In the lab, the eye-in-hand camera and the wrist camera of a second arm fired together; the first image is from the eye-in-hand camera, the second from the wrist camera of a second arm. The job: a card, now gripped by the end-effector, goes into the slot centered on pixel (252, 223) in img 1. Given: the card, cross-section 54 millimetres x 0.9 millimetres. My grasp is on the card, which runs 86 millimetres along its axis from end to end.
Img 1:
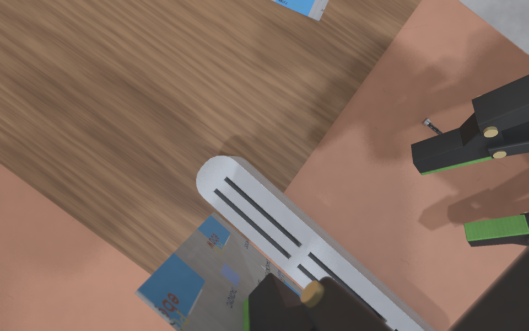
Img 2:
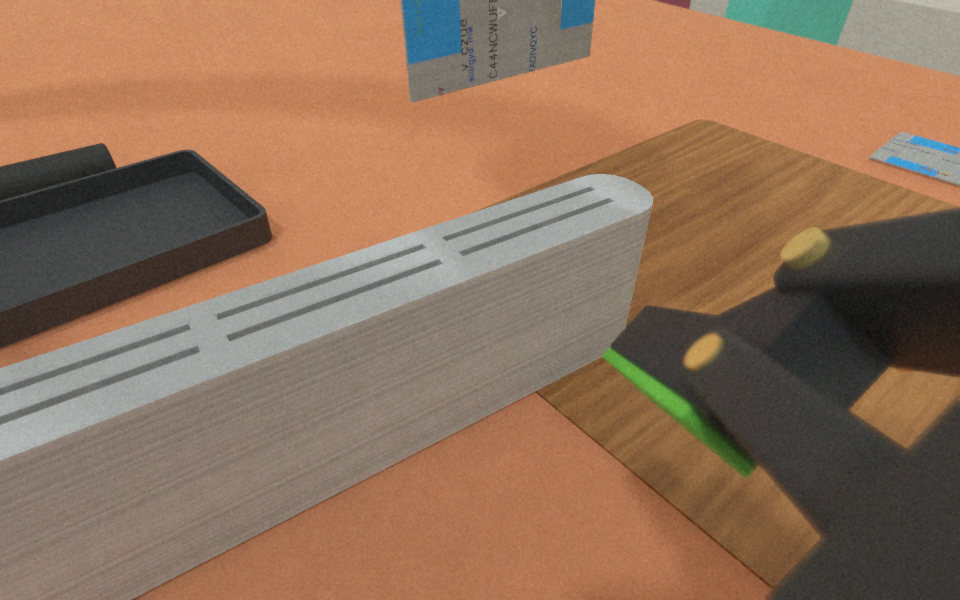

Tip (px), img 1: (260, 253)
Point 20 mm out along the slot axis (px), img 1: (248, 231)
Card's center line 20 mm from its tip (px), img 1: (258, 269)
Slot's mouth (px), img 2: (523, 210)
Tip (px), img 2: (506, 77)
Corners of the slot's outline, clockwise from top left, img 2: (441, 235), (590, 185), (595, 188), (446, 239)
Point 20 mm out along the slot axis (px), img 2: (527, 147)
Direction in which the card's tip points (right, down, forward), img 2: [0.02, 0.77, 0.64]
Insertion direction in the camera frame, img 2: [-0.01, 0.78, 0.63]
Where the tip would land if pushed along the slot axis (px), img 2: (501, 220)
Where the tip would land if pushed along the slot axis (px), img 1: (265, 233)

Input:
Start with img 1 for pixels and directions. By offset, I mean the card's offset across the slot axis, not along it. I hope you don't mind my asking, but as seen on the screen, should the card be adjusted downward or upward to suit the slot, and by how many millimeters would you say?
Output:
Upward, 5.3 mm

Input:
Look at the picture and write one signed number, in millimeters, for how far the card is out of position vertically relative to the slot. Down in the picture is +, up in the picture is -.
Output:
+5.3 mm

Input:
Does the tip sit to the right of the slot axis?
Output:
Yes

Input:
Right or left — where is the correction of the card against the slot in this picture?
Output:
Left

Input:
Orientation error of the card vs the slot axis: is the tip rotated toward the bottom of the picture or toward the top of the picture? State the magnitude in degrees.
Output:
1 deg up

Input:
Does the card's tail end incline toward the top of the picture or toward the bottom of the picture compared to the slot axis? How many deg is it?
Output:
1 deg down
